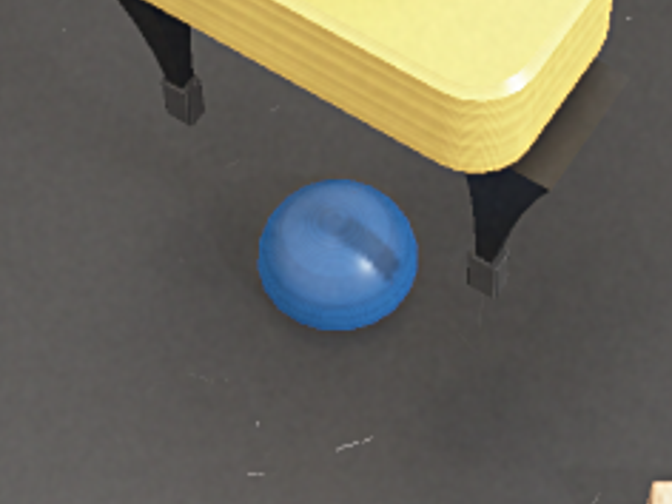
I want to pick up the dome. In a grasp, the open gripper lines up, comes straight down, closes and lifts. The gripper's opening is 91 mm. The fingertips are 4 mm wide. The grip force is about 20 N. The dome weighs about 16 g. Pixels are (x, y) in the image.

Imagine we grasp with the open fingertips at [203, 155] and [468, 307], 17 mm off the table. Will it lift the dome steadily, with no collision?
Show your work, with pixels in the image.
Way in: clear.
The fingers overlap it by 7 mm from their tips.
They meet a corner or a slope.
That's too steep for friction to hold.
Answer: No
